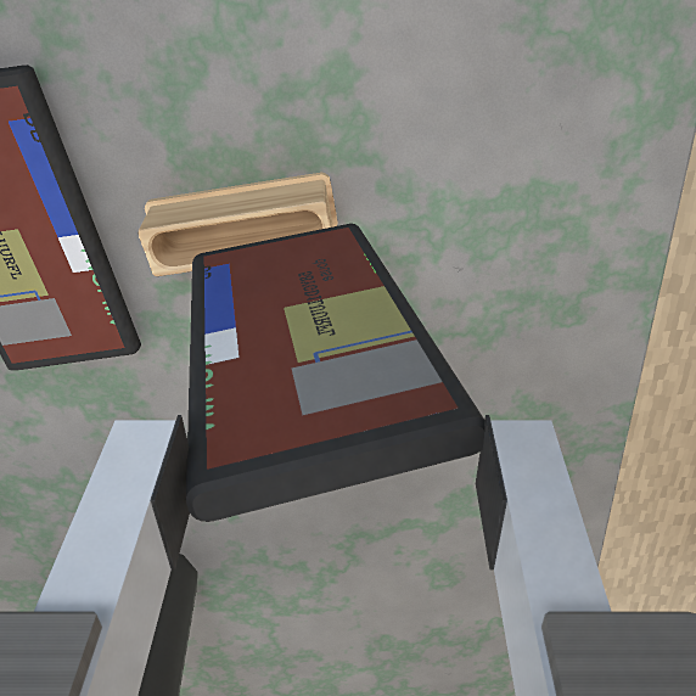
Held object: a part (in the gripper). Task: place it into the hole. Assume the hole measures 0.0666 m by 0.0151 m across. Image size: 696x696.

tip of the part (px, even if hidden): (278, 249)
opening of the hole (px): (237, 240)
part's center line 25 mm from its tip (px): (286, 276)
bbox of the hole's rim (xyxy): [146, 209, 325, 270]
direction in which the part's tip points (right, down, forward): [-0.22, -0.44, 0.87]
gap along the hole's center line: 17.1 mm
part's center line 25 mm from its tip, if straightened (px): (274, 285)
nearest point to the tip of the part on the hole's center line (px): (232, 261)
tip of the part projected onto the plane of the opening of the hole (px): (280, 228)
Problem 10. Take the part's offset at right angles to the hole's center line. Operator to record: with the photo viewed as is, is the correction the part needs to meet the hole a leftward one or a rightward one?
Leftward
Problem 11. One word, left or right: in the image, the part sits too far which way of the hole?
right
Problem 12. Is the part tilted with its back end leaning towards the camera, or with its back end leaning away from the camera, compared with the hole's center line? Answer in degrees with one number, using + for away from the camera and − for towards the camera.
-9
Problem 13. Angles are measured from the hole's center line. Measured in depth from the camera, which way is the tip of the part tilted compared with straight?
Away from the camera
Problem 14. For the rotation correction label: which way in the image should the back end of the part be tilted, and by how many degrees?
Left, 7°
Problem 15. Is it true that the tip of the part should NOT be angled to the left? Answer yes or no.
yes
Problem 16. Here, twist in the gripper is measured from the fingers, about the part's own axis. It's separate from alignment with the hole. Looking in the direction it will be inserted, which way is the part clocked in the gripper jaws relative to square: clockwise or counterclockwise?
Counterclockwise
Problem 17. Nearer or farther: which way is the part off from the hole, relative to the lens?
Nearer
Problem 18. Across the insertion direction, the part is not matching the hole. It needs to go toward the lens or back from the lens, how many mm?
Back from the lens, 8.2 mm.
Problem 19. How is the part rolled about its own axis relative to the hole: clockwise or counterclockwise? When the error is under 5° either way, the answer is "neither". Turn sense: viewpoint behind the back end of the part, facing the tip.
neither
